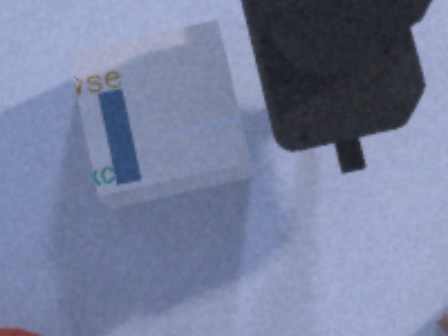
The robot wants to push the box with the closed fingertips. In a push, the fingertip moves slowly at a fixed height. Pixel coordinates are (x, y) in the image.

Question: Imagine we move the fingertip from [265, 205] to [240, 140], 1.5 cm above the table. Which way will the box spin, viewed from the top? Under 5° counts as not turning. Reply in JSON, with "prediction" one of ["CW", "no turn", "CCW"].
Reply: {"prediction": "CCW"}

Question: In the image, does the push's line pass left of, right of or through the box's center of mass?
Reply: Right of it

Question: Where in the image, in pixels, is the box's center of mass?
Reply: [162, 116]
